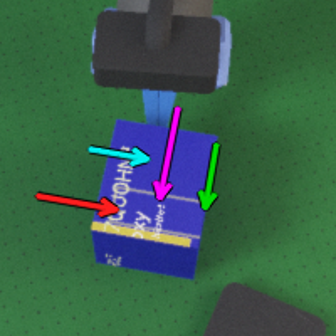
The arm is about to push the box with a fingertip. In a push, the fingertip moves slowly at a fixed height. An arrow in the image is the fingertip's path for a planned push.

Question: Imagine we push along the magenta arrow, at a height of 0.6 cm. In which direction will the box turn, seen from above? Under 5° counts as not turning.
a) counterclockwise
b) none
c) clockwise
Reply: b
